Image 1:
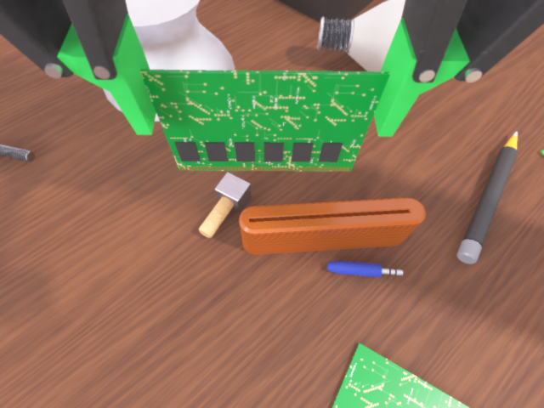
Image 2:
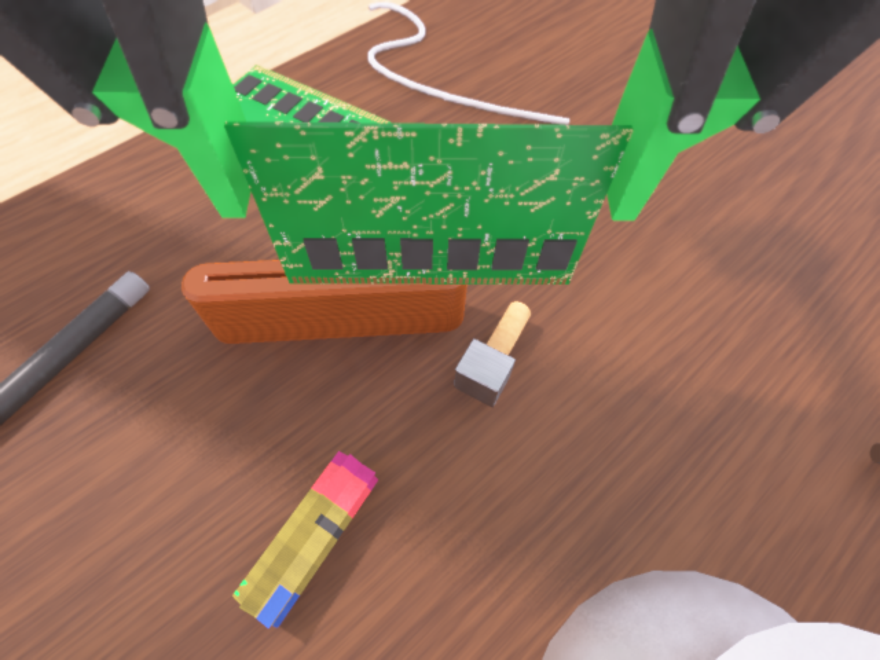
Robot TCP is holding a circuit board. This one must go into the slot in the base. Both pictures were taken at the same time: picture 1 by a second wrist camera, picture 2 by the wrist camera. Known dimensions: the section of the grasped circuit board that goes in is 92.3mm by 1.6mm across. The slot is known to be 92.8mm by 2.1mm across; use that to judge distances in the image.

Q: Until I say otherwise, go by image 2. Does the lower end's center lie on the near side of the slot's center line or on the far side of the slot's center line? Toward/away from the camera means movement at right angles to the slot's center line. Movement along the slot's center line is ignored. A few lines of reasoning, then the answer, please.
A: Image 2: lower end at [429, 282], slot at [331, 271]
Image 1: lower end at [265, 169], slot at [330, 215]
Let g be the gap along the axis, d the offset away from image 2's camera, and s the offset to the right in image 2
s ≈ 33.5 mm
In image 2 it looks -11.3 mm out along the axis: 0.58 g + 0.8 d - 0.11 s = -11.3
In image 1 it looks 10.3 mm out along the axis: 0.48 g - 0.73 d - 0.49 s = 10.3
Solving: g = 19.6 mm, d = -23.7 mm
Answer: near side
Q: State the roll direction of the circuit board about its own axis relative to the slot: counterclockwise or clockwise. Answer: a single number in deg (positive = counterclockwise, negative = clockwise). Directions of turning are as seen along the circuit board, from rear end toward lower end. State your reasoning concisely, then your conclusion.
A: Across its lower end, its midline runs from [296, 282] to [561, 283]
Matched to the slot, that would run from [296, 289] to [560, 275]
So it's rolled about 4° clockwise
Answer: -4
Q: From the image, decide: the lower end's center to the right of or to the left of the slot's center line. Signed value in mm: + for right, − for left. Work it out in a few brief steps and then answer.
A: Lower end at [429, 282], slot at [331, 271]
Gap along the axis ≈ 19.6 mm
Pushed straight in, it lands at [429, 312]
Its miss has a component of 90.8 px right
Scale that way ≈ 2.71 px/mm
Offset = 90.8 / 2.71 = 33.5 mm
Answer: 33.5
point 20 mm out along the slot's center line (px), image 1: [337, 198]
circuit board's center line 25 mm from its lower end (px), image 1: [265, 140]
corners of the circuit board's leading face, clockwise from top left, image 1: [184, 168], [346, 169], [346, 171], [184, 170]
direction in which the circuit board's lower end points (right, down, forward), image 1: [-0.02, 0.47, 0.88]
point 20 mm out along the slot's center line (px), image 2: [322, 238]
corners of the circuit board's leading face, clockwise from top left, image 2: [297, 280], [561, 281], [561, 285], [296, 284]
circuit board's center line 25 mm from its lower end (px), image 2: [429, 235]
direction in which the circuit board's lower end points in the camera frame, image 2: [-0.02, 0.47, 0.88]
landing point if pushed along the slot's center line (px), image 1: [265, 188]
